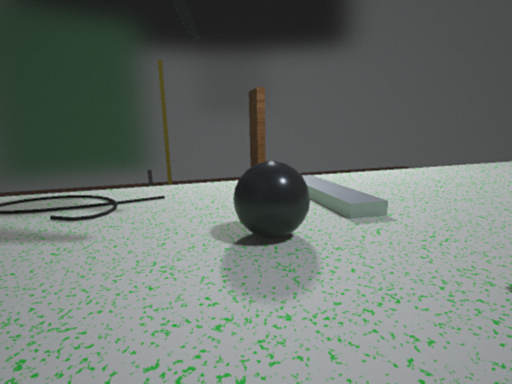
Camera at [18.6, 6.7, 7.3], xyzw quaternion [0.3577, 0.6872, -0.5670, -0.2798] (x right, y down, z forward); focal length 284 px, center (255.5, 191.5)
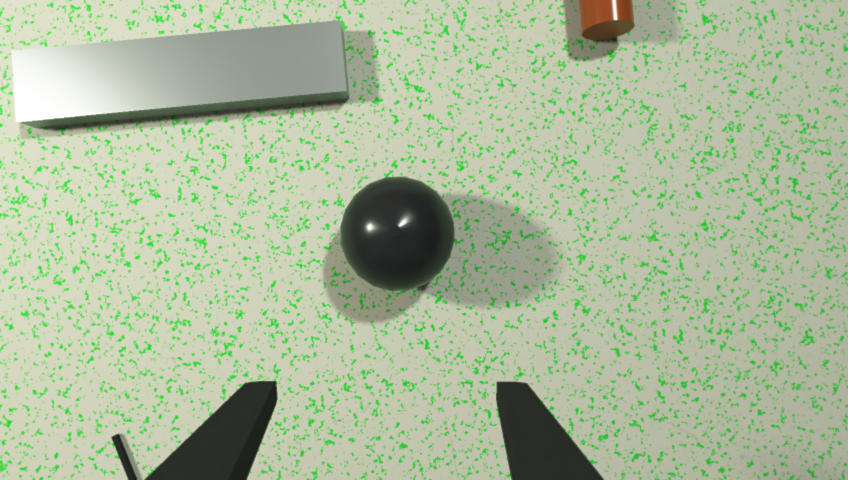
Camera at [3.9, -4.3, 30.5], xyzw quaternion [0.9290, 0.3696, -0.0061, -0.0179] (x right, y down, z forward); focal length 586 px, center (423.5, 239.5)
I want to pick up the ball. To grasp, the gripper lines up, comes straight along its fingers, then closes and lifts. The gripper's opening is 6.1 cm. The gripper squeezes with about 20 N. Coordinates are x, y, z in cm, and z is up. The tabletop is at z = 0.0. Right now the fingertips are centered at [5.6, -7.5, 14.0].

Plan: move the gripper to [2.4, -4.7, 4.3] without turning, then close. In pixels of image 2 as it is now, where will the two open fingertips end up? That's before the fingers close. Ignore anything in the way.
[324, 245] and [460, 245]

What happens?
It slips out of the fingers as they lift.

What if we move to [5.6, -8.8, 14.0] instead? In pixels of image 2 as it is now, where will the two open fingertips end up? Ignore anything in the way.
[244, 424] and [464, 424]

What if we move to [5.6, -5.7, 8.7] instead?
[347, 321] and [512, 322]

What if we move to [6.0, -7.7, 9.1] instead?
[316, 371] and [484, 371]

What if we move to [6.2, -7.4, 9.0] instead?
[324, 368] and [492, 368]

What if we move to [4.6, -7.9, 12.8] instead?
[255, 367] and [459, 367]

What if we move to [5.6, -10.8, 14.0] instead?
[194, 476] and [415, 477]

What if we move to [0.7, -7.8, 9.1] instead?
[209, 272] and [377, 272]

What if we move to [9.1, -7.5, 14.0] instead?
[369, 478] and [590, 478]
